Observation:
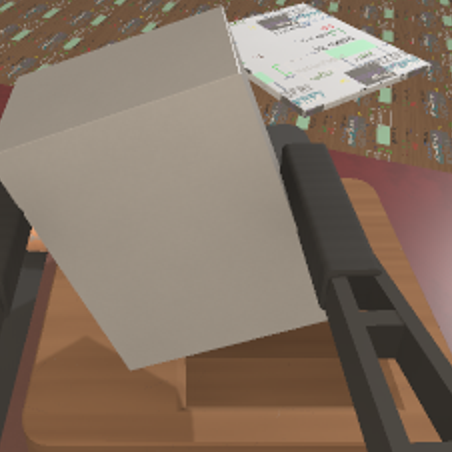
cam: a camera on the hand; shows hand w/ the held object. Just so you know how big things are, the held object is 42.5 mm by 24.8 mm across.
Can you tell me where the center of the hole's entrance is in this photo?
[279, 344]
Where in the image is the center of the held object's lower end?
[221, 293]
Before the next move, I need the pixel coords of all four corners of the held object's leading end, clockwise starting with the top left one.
[133, 273], [300, 225], [330, 320], [130, 371]
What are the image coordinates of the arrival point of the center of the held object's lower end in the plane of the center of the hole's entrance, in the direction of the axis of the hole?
[218, 342]
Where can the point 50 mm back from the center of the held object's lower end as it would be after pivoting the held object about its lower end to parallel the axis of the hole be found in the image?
[230, 104]
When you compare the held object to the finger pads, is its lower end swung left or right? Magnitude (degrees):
right, 19.9 deg
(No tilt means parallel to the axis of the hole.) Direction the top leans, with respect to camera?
Toward the camera.
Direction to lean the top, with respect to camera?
Away from the camera.
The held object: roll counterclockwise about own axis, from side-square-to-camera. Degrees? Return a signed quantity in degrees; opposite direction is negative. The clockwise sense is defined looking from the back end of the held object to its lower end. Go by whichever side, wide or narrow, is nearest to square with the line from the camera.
-16.3
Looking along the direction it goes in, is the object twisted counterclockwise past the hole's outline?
Yes.
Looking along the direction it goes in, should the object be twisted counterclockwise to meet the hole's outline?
No.
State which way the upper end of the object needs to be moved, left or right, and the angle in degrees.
Right, 19.2 degrees
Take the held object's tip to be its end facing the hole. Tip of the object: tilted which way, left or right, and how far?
19.2° to the right
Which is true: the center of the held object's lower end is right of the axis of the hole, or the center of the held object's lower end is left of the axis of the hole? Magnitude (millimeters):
left, 14.0 mm
